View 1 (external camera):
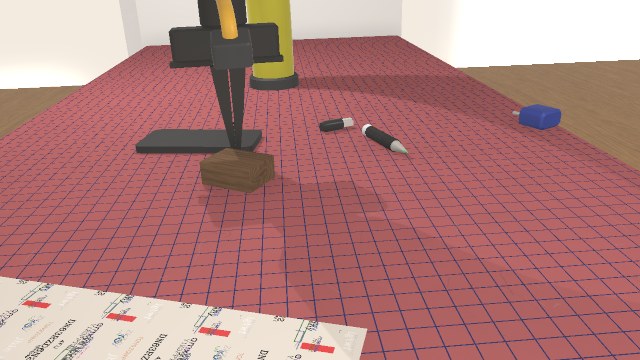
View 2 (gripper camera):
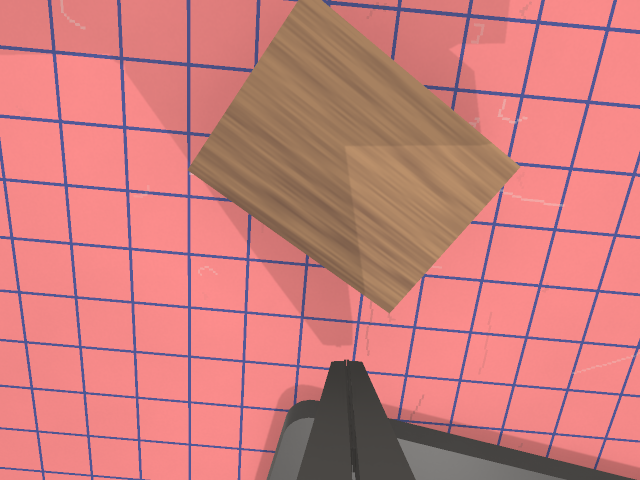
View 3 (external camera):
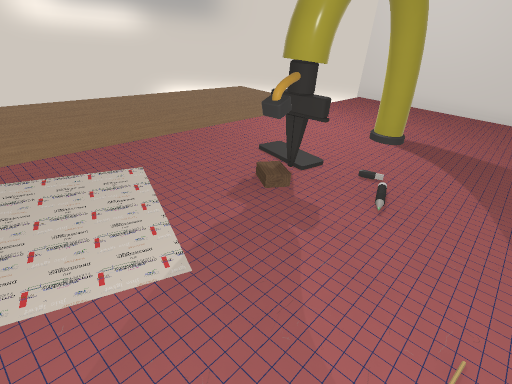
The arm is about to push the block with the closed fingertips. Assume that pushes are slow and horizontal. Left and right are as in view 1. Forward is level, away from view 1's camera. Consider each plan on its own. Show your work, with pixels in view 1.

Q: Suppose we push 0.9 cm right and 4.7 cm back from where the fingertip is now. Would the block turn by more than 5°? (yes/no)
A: Center of mass: (238, 169)
Path: (236, 152) to (237, 167)
The line of the push goes through the center of mass.
The fingertip meets that side 37° from head-on, so it slides along it, and the force ends up right of the center of mass.
That turns it counterclockwise.
Answer: yes

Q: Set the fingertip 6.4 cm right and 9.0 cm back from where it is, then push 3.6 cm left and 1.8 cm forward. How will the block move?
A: Center of mass: (238, 169)
Path: (288, 181) to (253, 175)
Looking along the push, its line passes 0.1 cm left of the center of mass.
That leaves almost no lever to turn it.
Answer: It slides along with almost no turn.

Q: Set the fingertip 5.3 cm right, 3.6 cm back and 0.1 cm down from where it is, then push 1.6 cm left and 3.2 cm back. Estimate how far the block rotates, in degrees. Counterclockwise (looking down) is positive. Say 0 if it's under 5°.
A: Center of mass: (238, 169)
Path: (281, 164) to (263, 175)
Looking along the push, its line passes 2.6 cm left of the center of mass.
Pushing on the left turns it clockwise.
Answer: -28

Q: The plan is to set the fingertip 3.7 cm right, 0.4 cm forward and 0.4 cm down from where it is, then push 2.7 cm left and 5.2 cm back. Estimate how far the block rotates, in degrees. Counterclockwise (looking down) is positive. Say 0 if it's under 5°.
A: Center of mass: (238, 169)
Path: (269, 153) to (240, 171)
Looking along the push, its line passes 0.7 cm right of the center of mass.
Pushing on the right turns it counterclockwise.
Answer: 17

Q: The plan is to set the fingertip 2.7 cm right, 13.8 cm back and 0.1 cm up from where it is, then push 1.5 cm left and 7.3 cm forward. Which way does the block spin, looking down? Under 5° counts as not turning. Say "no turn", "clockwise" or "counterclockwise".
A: Center of mass: (238, 169)
Path: (242, 203) to (237, 173)
Looking along the push, its line passes 0.1 cm left of the center of mass.
The fingertip meets that side 39° from head-on, so it slides along it, and the force ends up right of the center of mass.
That turns it counterclockwise.
Answer: counterclockwise
